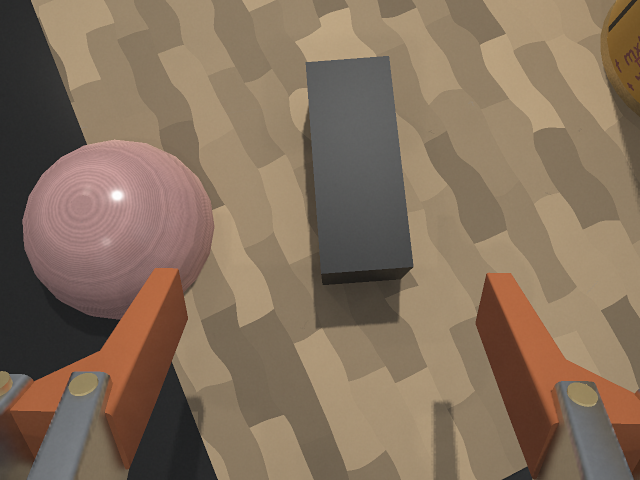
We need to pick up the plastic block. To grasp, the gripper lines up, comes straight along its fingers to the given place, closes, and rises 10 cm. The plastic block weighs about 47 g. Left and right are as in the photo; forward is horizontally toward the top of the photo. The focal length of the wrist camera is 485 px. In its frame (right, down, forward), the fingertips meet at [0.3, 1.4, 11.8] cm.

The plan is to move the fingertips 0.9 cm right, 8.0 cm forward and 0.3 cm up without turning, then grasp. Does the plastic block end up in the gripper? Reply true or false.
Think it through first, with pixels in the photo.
Open fingertips: [229, 0] and [494, 1]
Their height above the table: 5.5 cm
Way in: clear.
Between the pads: nothing. They close 3.2 cm to the side of it.
Answer: false

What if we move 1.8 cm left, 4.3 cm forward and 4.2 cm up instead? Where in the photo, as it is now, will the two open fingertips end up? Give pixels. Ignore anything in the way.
[29, 31] and [431, 32]

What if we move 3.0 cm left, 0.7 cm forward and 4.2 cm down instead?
[134, 287] and [349, 291]

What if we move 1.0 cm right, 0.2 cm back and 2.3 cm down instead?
[242, 309] and [493, 314]
